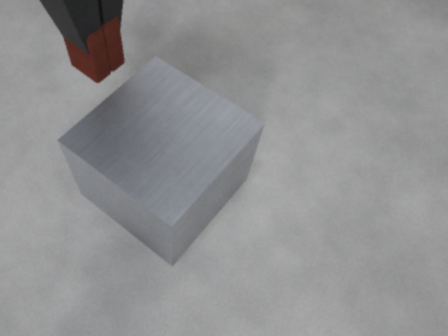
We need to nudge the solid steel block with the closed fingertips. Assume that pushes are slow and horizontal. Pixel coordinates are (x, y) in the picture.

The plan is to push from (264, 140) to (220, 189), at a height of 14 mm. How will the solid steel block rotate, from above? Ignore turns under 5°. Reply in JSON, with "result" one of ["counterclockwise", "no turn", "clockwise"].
{"result": "clockwise"}
